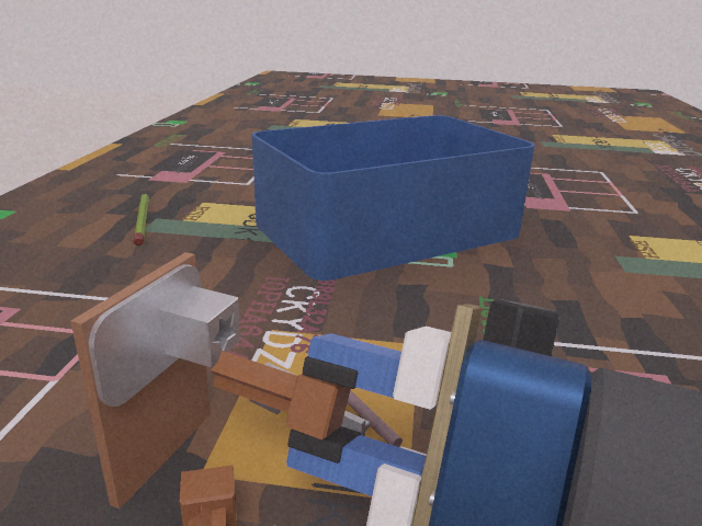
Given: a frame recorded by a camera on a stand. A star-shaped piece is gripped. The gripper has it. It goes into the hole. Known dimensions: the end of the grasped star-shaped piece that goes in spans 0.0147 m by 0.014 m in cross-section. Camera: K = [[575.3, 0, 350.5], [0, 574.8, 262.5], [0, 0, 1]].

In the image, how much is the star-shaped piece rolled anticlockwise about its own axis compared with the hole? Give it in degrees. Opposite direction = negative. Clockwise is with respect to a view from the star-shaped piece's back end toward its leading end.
-26
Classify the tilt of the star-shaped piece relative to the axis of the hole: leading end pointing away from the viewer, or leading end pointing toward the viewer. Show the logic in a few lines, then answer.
Leading end at (220, 367)
50 mm back along its center line: (335, 407)
If it were straight, that would be at (334, 401)
The difference has a component of 2.0 px away from the viewer
At about 0.83 px/mm, that's 2.0 / 0.83 = 2.4 mm
Its back end leans asin(2.4 / 50) = 3° that way, so its leading end points toward the viewer
Answer: Toward
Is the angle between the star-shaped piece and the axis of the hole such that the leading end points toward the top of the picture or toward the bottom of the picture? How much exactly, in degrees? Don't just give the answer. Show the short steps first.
Leading end at (220, 367)
50 mm back along its center line: (335, 407)
If it were straight, that would be at (334, 401)
The difference has a component of 5.2 px toward the bottom of the picture
At about 2.77 px/mm, that's 5.2 / 2.77 = 1.9 mm
Its back end leans asin(1.9 / 50) = 2° that way, so its leading end points toward the top of the picture
Answer: 2° up
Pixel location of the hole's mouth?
(225, 331)
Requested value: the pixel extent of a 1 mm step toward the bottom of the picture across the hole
2.5
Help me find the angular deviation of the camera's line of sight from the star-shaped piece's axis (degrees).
63
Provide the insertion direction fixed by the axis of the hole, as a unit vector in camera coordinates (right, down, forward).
[-0.92, -0.19, 0.34]
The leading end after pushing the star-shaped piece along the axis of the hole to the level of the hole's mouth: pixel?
(217, 366)
